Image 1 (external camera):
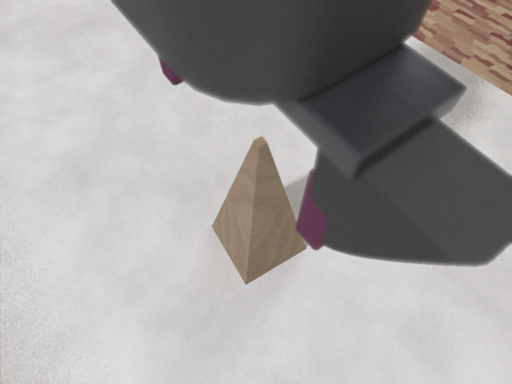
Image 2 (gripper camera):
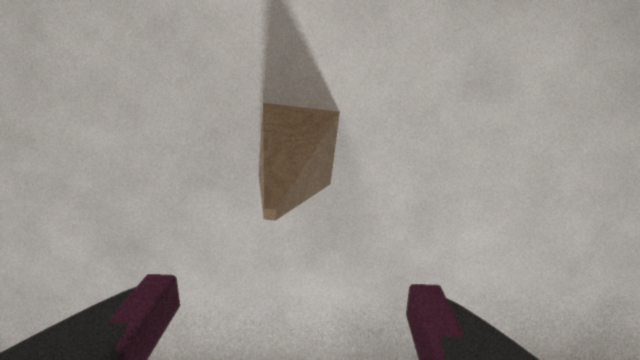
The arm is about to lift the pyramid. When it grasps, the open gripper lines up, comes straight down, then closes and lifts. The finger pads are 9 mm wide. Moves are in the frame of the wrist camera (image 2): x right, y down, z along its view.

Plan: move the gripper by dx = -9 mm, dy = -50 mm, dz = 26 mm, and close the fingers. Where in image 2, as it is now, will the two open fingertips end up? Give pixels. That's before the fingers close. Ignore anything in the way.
[182, 135] and [365, 140]

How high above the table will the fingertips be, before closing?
87 mm

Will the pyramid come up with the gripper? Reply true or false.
false
